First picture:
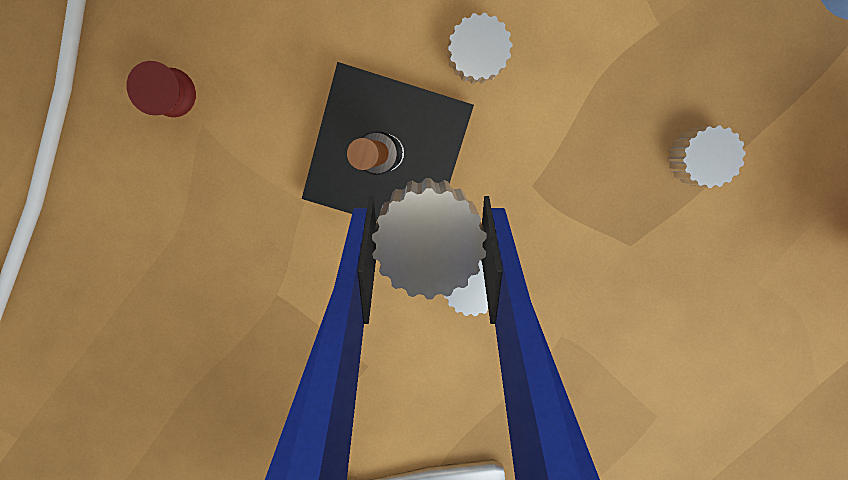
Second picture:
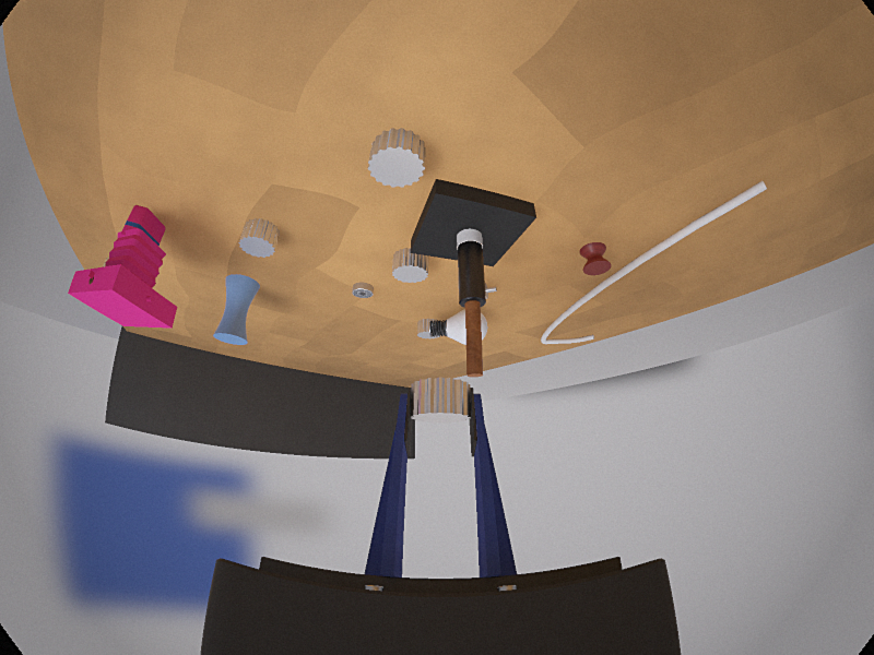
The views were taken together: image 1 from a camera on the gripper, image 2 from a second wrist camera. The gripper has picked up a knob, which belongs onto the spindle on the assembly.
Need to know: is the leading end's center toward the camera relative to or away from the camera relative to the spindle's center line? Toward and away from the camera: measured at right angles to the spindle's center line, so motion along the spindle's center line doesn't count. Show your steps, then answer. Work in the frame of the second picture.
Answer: Leading end at [440, 386], spindle at [474, 375]
Gap along the axis ≈ 8.1 mm
Pushed straight on, it lands at [440, 367]
Its miss has a component of 8.7 px toward the camera
Scale that way ≈ 0.46 px/mm
Offset = 8.7 / 0.46 = 18.9 mm
So: toward

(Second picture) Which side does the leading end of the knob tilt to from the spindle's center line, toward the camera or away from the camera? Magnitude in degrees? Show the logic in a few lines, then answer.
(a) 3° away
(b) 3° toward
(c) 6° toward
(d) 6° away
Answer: If it were straight, the knob would be seen about 80° from end-on
It's seen about 74° from end-on
Its rear end leans 80 - 74 = 6° toward the camera, so its leading end points away from the camera
So: d

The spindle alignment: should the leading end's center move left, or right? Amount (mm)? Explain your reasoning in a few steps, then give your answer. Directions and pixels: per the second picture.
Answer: Leading end at [440, 386], spindle at [474, 375]
Gap along the axis ≈ 8.1 mm
Pushed straight on, it lands at [440, 367]
Its miss has a component of 33.9 px left
Scale that way ≈ 2.19 px/mm
Offset = 33.9 / 2.19 = 15.5 mm
So: right, 15.5 mm
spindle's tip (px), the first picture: [362, 154]
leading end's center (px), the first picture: [428, 229]
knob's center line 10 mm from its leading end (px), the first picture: [429, 240]
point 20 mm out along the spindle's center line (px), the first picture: [351, 154]
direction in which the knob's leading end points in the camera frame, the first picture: [-0.01, -0.28, 0.96]
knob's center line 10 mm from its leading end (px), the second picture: [440, 408]
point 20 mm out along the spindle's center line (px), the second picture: [475, 416]
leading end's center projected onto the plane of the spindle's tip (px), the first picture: [428, 224]
